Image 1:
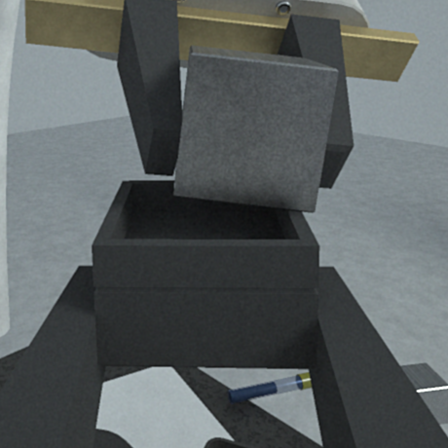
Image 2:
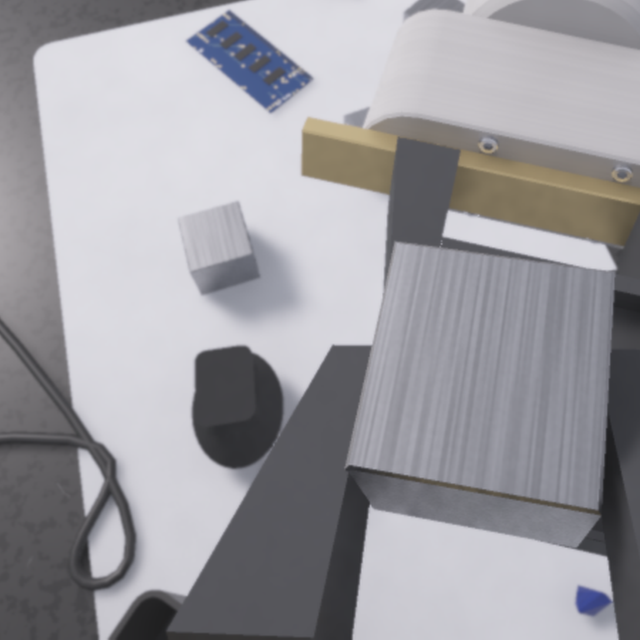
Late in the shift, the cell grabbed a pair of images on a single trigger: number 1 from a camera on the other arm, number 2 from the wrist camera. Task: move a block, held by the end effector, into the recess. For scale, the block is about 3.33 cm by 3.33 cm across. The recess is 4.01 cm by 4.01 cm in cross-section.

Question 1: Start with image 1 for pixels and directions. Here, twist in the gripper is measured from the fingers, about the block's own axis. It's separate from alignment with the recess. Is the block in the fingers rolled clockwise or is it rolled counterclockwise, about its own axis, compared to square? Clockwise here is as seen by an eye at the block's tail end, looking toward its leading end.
clockwise
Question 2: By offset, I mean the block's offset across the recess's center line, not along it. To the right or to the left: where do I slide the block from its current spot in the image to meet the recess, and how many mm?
To the left, 8.7 mm
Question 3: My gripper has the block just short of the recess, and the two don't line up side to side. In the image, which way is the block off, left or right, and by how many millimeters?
Right, 8.7 mm
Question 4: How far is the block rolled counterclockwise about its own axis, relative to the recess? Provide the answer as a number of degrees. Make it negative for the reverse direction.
+1
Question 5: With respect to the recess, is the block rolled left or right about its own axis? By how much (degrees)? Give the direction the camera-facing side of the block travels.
right, 1°
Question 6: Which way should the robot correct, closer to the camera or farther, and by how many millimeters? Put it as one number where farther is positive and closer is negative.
-11.4 mm
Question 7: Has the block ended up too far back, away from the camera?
Yes
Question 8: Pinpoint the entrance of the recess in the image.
[203, 207]
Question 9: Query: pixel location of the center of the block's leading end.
[237, 184]
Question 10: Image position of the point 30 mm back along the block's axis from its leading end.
[253, 72]
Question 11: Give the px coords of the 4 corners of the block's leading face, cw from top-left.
[177, 161], [287, 174], [311, 213], [175, 196]
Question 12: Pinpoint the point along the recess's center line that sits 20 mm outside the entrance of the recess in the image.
[202, 127]
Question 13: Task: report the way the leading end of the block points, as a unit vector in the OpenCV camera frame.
[-0.11, 0.98, 0.18]
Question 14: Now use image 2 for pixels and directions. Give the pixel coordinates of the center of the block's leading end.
[487, 424]
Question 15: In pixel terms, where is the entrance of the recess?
[543, 377]
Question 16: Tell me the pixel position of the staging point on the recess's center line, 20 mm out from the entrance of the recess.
[567, 343]
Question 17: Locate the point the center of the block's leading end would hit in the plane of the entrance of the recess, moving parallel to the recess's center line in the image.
[485, 427]
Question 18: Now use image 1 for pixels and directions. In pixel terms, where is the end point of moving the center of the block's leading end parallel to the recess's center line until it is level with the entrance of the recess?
[237, 193]
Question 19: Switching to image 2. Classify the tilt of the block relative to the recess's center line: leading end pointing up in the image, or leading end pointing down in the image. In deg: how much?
down, 1°
